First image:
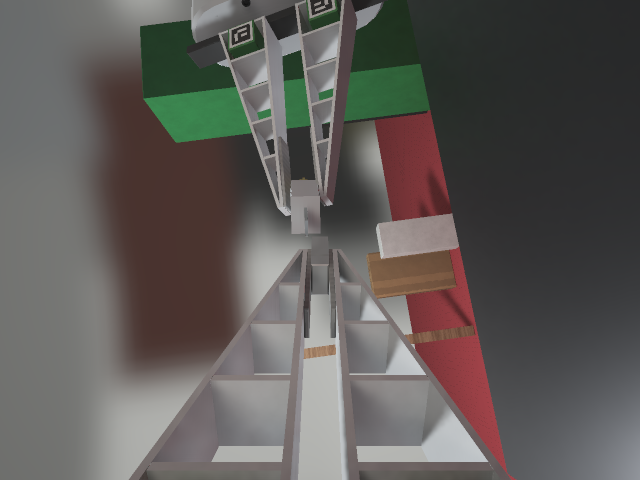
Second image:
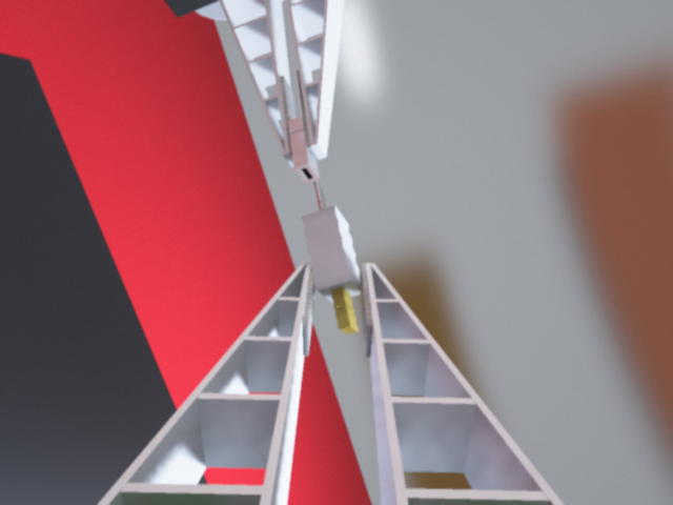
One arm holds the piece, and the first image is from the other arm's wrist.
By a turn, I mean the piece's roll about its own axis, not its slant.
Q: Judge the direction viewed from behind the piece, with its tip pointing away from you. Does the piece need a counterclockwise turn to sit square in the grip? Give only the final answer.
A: no

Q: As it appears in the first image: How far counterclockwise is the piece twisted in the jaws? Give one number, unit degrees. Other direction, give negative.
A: -18

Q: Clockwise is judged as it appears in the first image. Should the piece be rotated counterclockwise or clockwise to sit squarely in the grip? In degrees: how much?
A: counterclockwise, 18 degrees
